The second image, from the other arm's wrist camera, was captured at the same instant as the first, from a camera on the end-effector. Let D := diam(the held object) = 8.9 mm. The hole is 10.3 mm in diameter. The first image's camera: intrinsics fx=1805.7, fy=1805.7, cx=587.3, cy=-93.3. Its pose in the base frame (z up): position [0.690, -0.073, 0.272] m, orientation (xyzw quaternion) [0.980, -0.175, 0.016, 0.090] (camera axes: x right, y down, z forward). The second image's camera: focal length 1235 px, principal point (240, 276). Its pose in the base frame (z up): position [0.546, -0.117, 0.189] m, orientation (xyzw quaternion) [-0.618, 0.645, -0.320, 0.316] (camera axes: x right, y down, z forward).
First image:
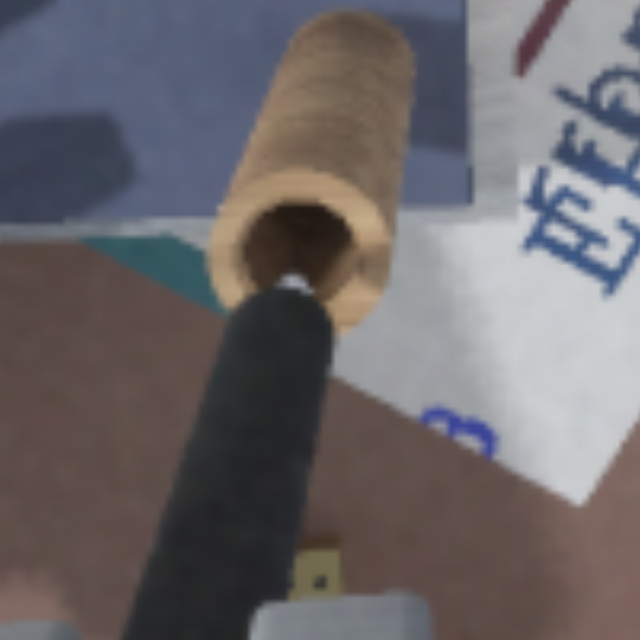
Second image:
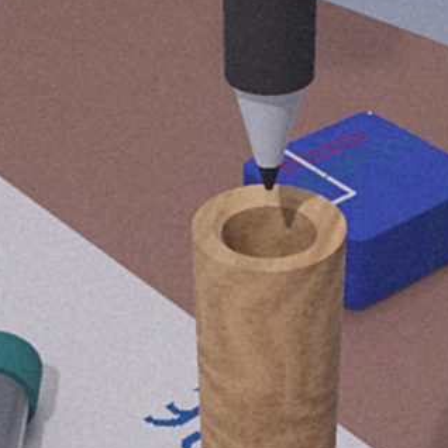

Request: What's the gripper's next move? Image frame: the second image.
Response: It's lined up and straight, so guide it straight in.
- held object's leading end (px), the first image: (296, 276)
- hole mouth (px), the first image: (300, 257)
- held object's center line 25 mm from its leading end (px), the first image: (263, 402)
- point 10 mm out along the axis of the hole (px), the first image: (288, 300)
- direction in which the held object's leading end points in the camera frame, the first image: [-0.06, -0.17, 0.98]
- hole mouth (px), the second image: (268, 225)
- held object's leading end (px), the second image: (268, 188)
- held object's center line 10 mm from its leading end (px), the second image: (269, 103)
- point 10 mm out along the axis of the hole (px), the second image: (269, 144)
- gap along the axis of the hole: 4.6 mm
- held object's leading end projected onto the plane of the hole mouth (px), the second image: (268, 225)
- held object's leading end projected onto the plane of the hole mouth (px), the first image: (301, 257)
